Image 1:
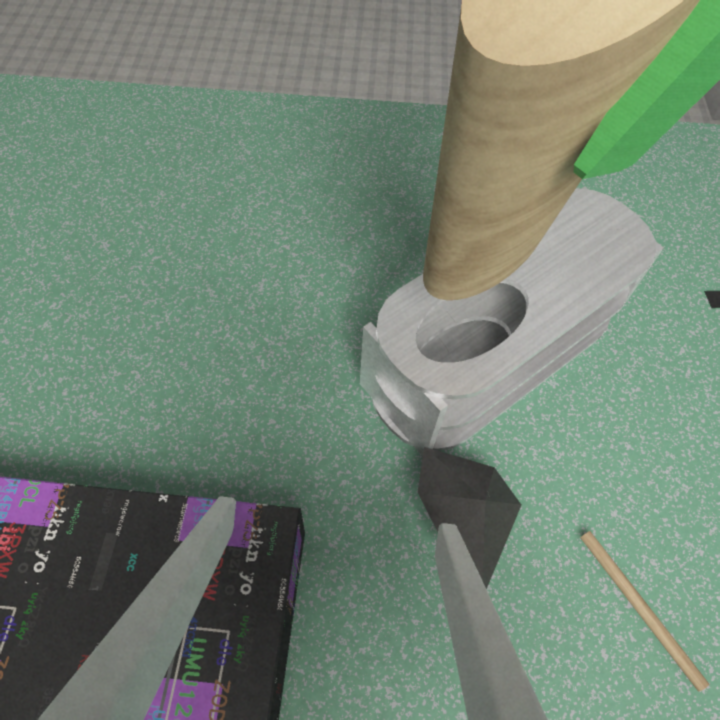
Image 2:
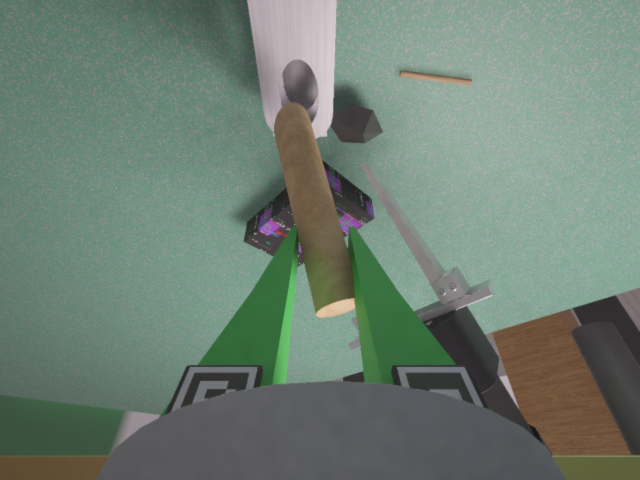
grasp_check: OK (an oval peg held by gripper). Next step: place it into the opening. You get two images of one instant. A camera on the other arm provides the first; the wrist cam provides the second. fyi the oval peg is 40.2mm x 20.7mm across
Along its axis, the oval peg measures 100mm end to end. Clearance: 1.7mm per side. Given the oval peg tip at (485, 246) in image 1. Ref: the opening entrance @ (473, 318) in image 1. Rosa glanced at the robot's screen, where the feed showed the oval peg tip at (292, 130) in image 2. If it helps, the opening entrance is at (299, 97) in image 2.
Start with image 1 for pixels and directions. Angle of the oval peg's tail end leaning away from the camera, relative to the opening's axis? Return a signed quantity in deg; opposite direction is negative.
-22
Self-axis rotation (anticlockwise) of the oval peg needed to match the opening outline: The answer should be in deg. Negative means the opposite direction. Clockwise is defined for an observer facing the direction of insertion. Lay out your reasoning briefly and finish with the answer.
Across its tip, its midline runs from (461, 219) to (510, 275)
Matched to the opening, that would run from (461, 219) to (510, 275)
So it's rolled about 0°
Answer: 0
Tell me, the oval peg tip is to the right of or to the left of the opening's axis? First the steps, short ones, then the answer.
Tip at (485, 246), opening at (473, 318)
Gap along the axis ≈ 33.4 mm
Pushed straight in, it lands at (463, 316)
Its miss has a component of 9.9 px to the left
Scale that way ≈ 3.17 px/mm
Offset = 9.9 / 3.17 = 3.1 mm
Answer: Left
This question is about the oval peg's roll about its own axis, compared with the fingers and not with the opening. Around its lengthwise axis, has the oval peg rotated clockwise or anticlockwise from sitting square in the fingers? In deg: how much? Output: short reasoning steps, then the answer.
Across its tip, its midline runs from (461, 219) to (510, 275)
Square in the fingers, that would run from (460, 219) to (511, 274)
So it's rolled about 2° clockwise
Answer: 2° clockwise
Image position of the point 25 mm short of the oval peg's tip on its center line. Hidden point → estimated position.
(500, 210)
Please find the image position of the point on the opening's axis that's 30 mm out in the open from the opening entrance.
(494, 257)
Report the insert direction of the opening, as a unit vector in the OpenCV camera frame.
[-0.03, 0.50, 0.86]
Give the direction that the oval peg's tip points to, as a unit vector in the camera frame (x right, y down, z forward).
[0.06, 0.16, 0.99]
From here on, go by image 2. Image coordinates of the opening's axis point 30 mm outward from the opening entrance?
(297, 124)
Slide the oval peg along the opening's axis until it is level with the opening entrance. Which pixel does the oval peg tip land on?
(295, 100)
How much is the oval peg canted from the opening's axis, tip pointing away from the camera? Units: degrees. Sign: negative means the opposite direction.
-15
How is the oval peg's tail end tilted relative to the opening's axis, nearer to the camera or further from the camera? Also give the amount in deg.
15° further
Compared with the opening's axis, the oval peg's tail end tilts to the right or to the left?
Right
